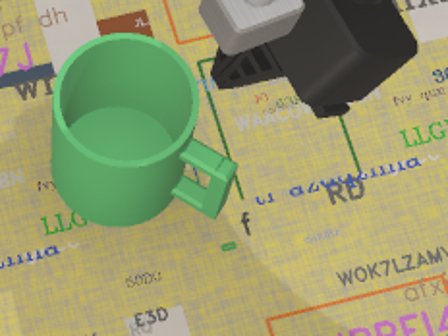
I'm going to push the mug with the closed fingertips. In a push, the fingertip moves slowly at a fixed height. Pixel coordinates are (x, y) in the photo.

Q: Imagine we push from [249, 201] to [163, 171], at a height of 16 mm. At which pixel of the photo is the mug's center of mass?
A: [130, 143]

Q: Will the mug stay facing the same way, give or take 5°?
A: Yes
